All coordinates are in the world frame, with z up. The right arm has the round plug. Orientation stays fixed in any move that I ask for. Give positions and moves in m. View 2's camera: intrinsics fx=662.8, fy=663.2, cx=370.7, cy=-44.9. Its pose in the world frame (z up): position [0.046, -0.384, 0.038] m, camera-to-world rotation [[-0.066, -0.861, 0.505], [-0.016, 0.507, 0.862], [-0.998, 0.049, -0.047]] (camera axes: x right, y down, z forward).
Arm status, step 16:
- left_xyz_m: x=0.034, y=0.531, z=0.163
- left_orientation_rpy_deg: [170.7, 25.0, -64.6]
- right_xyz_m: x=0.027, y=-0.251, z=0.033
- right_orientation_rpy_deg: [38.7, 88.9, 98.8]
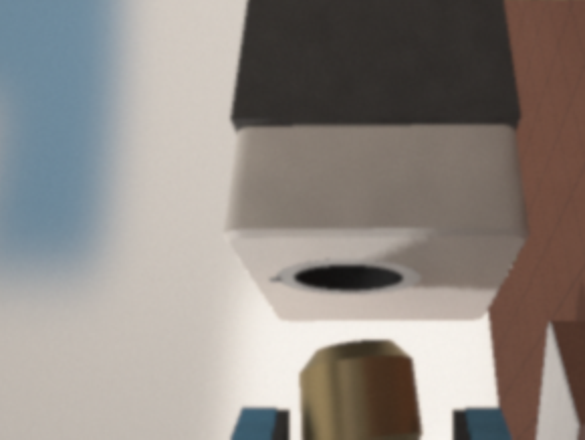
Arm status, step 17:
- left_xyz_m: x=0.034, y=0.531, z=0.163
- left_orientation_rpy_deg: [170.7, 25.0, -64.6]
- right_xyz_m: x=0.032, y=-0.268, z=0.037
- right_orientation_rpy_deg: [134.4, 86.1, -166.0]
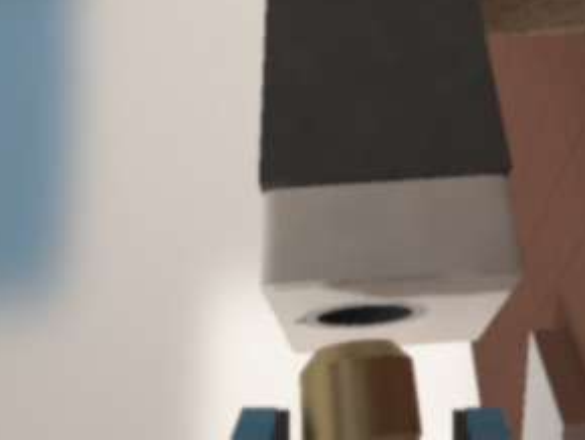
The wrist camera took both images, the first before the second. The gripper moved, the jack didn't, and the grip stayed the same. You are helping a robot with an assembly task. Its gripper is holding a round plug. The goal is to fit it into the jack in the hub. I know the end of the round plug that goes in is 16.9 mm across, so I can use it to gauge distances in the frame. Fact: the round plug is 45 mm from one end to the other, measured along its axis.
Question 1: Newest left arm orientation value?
[170.7, 25.0, -64.6]
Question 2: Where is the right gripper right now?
x=0.032, y=-0.268, z=0.037
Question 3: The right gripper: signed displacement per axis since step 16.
x=0.005, y=-0.017, z=0.004
